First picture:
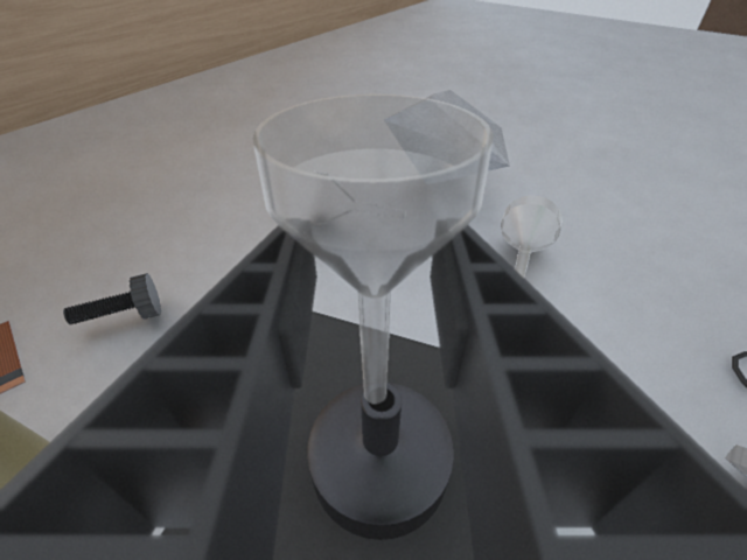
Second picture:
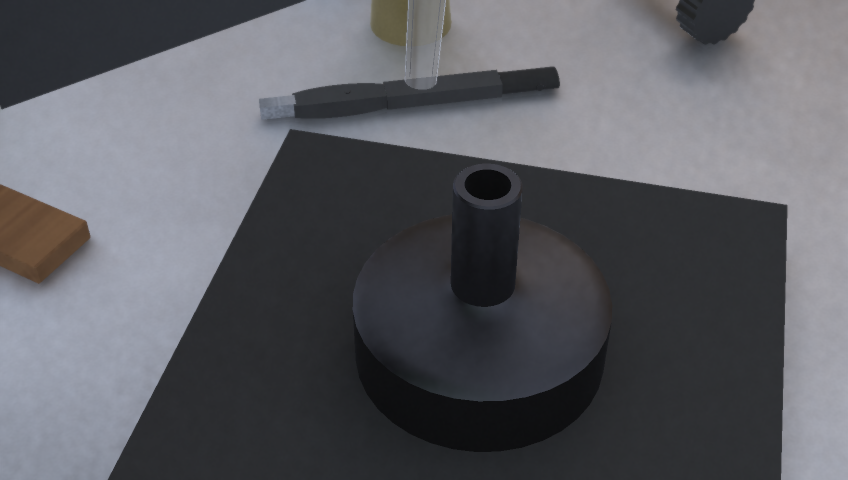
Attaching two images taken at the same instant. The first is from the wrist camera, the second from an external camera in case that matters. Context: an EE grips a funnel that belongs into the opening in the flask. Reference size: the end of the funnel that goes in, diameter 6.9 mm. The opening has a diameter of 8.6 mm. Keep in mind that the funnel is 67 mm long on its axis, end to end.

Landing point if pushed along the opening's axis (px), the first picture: x=374, y=437
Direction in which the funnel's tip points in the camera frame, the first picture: [0.01, 0.77, 0.64]
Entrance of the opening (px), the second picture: x=487, y=184
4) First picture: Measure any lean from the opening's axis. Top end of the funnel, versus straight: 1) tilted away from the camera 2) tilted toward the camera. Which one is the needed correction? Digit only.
2
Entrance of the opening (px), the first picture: x=381, y=399
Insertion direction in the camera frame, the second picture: [0.00, 0.72, 0.69]
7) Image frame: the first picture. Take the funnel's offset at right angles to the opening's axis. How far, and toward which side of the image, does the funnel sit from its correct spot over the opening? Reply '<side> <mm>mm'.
left 1.8mm
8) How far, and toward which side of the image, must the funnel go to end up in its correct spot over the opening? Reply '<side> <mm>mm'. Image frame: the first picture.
right 1.8mm
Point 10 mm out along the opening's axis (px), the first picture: x=381, y=381
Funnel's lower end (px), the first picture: x=375, y=394
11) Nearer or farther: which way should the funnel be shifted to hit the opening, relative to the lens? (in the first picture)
Farther
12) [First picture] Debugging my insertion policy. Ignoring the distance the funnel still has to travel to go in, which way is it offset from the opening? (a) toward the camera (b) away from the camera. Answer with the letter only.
a
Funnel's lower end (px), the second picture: x=420, y=80
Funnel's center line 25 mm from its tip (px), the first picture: x=374, y=324
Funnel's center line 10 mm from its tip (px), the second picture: x=424, y=30
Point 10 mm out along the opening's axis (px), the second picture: x=490, y=141
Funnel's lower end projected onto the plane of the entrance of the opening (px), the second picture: x=420, y=182
